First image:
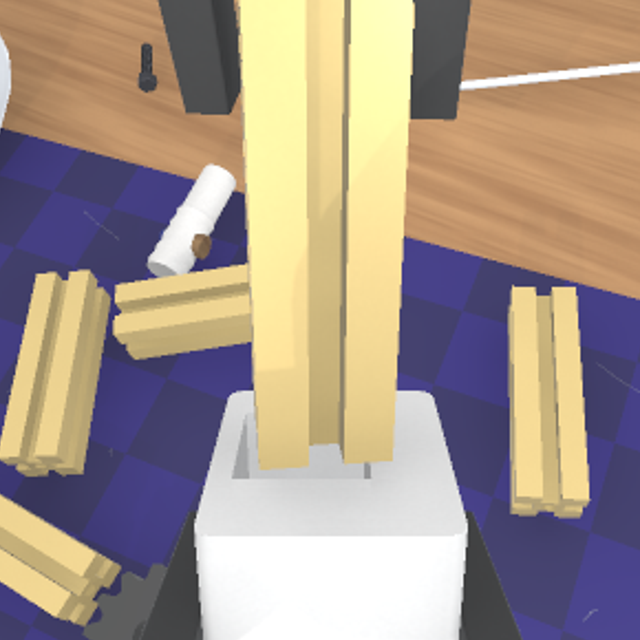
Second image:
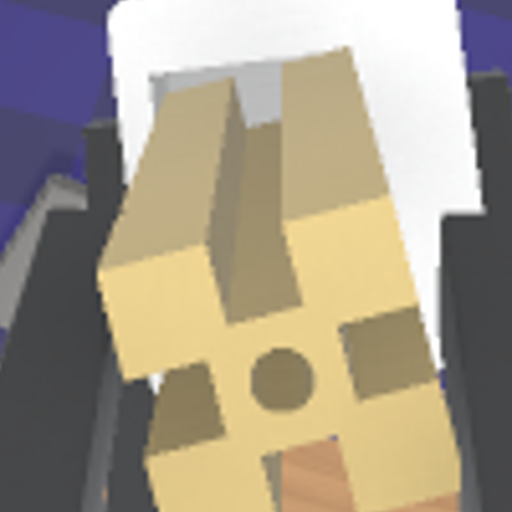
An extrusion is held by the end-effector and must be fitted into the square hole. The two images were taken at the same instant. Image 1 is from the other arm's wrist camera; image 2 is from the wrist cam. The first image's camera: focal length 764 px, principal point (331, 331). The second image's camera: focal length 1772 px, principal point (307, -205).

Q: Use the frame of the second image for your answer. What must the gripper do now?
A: Tilt the extrusion's rear end 3° toward the top of the picture, pivoting on its leading end. Turn it 7° clockwise, as seen from its rear end. Shift the extrusion 2.5 mm to the left. Then slide it straight in.
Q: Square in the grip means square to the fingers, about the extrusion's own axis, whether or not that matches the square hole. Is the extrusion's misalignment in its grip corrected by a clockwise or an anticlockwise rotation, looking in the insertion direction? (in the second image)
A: Clockwise
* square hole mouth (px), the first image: (303, 442)
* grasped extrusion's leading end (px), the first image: (318, 429)
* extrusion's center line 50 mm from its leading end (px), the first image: (318, 108)
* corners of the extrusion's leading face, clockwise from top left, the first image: (254, 401), (369, 394), (392, 460), (259, 470)
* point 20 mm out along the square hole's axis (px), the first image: (302, 328)
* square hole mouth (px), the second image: (258, 160)
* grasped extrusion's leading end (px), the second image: (281, 162)
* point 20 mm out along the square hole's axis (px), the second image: (253, 193)
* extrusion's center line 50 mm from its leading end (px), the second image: (281, 297)
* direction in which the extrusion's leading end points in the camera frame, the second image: [-0.02, 0.00, 1.00]
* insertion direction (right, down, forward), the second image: [0.00, 0.05, 1.00]
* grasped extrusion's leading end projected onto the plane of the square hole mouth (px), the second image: (281, 158)
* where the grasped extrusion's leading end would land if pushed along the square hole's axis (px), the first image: (319, 443)
